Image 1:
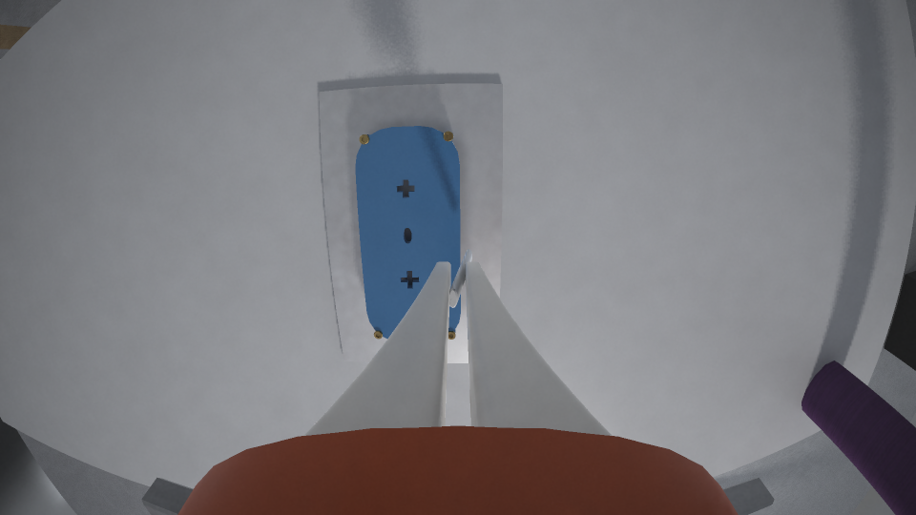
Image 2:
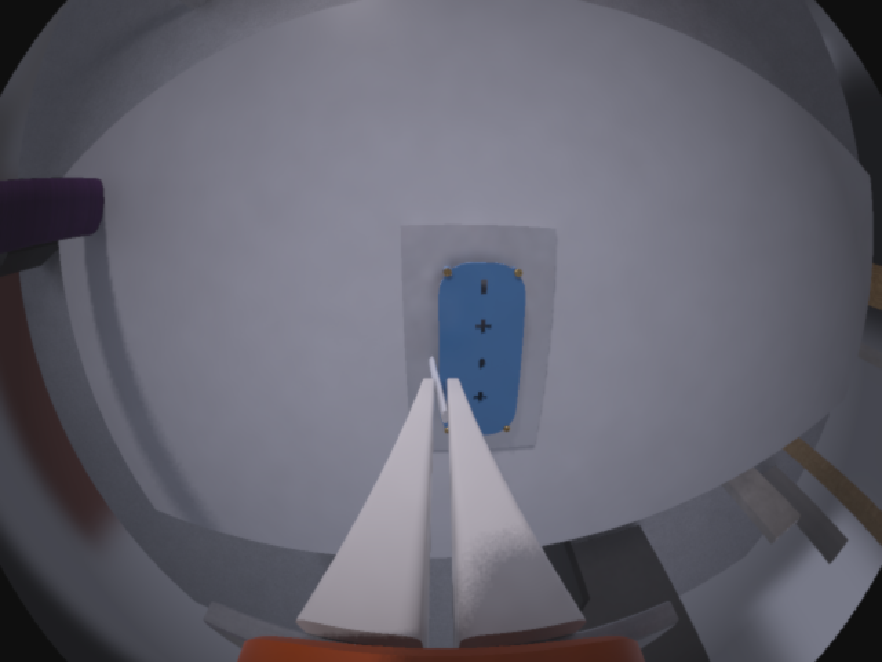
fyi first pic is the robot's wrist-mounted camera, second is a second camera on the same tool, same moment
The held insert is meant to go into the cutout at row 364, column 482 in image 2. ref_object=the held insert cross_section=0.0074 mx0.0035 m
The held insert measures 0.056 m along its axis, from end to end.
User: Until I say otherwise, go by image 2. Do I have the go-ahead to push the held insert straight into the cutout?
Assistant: Not yet. Swing the held insert's rear end 7 degrees to the left and 3 degrees toward the viewer, pivoting on its leading end. Shift the held insert 30 mm to the right and 11 mm away from the viewer. Then slide it straight in.
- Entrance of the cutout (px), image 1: [407, 235]
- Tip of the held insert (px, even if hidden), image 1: [468, 256]
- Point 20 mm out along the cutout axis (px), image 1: [402, 246]
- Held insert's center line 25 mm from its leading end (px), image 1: [463, 271]
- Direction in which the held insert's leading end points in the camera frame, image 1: [0.13, -0.27, 0.96]
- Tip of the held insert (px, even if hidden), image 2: [431, 361]
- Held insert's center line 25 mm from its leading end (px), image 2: [436, 382]
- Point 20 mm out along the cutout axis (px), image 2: [486, 377]
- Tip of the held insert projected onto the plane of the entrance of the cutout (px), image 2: [432, 353]
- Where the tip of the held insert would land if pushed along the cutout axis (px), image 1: [468, 248]
